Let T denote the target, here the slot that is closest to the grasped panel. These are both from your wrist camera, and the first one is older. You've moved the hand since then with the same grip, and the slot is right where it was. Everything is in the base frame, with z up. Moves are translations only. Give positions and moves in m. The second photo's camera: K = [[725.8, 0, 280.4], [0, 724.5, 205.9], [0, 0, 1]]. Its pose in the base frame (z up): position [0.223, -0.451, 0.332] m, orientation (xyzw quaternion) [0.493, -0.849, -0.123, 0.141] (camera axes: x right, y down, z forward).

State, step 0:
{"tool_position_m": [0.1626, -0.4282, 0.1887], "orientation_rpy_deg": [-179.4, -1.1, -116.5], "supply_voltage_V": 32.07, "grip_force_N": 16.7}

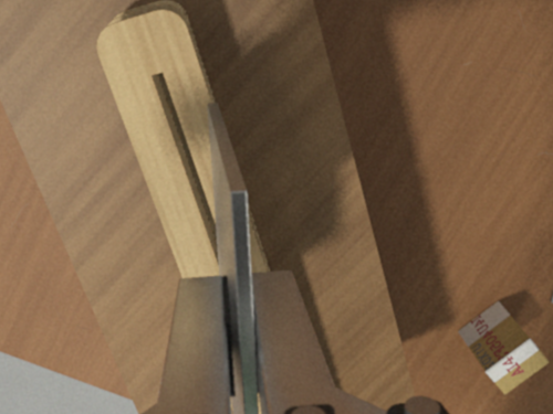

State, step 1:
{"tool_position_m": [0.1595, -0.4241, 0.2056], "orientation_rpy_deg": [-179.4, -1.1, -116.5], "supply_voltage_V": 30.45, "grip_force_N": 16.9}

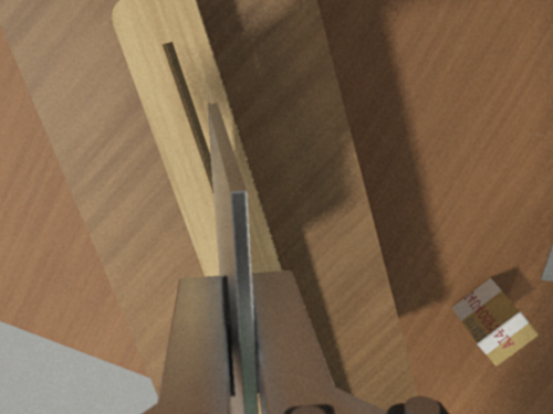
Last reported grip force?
16.9 N
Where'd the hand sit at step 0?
[0.1626, -0.4282, 0.1887]
